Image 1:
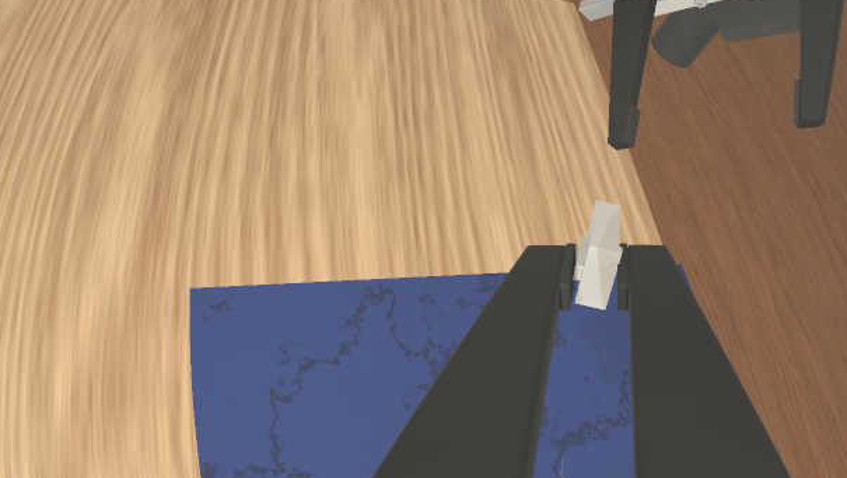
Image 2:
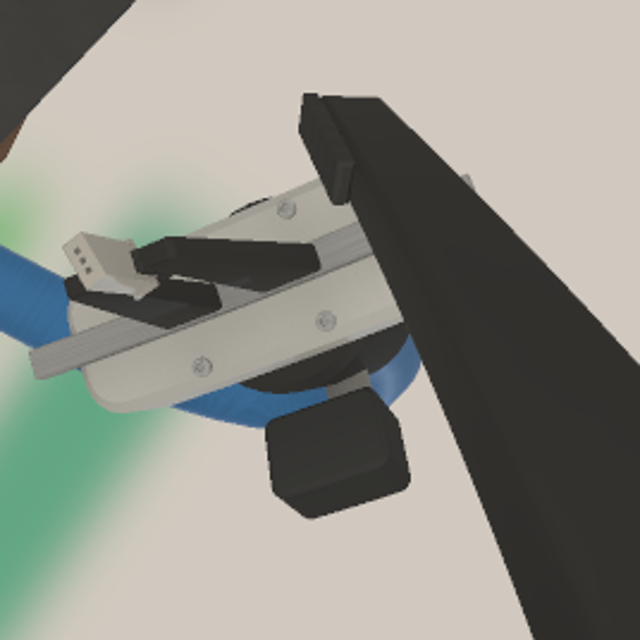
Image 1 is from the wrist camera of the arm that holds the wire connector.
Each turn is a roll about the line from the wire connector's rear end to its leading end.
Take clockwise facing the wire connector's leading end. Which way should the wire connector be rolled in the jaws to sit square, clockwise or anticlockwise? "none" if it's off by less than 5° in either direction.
clockwise

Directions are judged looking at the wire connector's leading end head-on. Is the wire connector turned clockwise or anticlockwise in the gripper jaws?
anticlockwise

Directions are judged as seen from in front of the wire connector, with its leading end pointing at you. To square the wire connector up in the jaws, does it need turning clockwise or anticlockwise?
clockwise
